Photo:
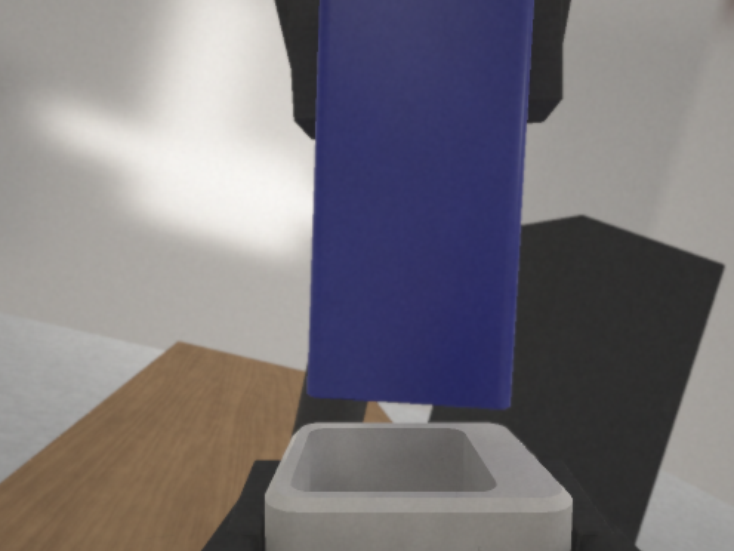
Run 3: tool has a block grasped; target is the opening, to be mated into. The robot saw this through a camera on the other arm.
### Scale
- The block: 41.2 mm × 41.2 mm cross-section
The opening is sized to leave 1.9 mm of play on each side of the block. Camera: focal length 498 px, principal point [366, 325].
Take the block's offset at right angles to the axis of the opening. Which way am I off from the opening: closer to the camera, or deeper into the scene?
Closer to the camera.
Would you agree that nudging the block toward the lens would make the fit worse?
Yes
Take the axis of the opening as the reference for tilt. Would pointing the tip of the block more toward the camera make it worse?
Yes
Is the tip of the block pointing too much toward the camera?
Yes
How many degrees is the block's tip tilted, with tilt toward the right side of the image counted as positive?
-2°
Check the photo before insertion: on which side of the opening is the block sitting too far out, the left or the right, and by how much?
The right, 4.7 mm
